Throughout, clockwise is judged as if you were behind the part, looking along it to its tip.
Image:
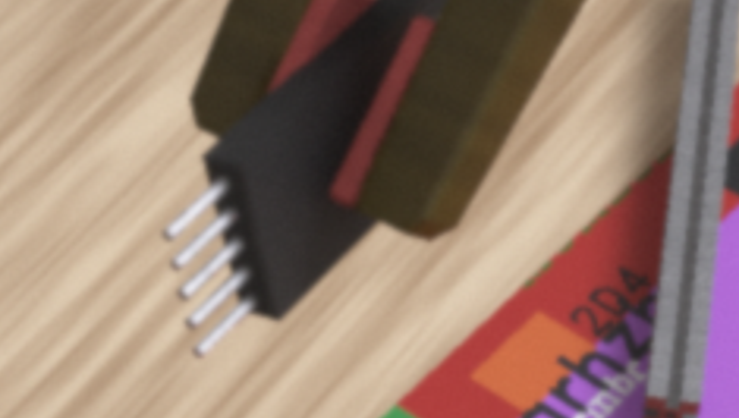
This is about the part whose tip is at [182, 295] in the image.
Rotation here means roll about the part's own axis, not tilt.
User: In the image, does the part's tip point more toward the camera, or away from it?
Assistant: Toward
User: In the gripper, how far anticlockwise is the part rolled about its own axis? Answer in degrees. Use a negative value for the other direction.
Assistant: -18
